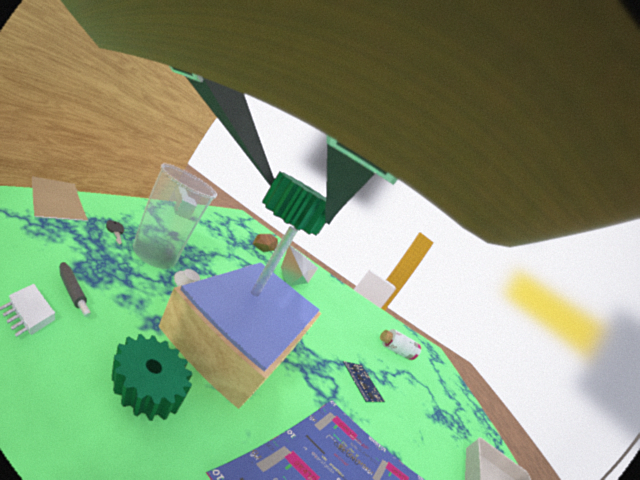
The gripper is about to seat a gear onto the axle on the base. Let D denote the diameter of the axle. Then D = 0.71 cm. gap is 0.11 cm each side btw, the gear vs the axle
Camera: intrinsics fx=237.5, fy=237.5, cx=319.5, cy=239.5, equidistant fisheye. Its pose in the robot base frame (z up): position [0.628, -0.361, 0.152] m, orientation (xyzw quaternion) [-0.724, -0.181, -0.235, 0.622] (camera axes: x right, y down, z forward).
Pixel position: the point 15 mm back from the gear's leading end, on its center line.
(302, 197)
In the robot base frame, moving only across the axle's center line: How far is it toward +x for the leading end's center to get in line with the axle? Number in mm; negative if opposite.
5.7
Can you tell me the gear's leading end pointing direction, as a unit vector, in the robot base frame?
[0.04, 0.11, -0.99]
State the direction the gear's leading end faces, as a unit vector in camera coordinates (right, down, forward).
[-0.54, 0.81, 0.23]
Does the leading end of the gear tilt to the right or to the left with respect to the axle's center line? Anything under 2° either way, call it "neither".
neither
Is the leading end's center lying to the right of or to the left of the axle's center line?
left
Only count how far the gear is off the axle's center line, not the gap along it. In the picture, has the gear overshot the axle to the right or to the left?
It has overshot to the left.
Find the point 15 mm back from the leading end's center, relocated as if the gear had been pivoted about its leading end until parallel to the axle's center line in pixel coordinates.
(302, 197)
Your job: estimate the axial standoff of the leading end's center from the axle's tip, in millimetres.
7.1
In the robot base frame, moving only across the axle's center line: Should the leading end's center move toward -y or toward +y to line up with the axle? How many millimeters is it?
Hard to tell from this view: probably between 2.0 mm -y and 10.0 mm +y. I'd look again from closer, or from another side.
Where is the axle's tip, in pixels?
(293, 228)
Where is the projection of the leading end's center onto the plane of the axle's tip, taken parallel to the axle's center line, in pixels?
(284, 226)
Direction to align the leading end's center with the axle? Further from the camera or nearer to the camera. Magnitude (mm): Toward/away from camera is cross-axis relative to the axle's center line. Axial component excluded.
Can't tell exactly from this view: somewhere between 4.0 mm nearer and 9.0 mm further. A closer look or another angle would help.
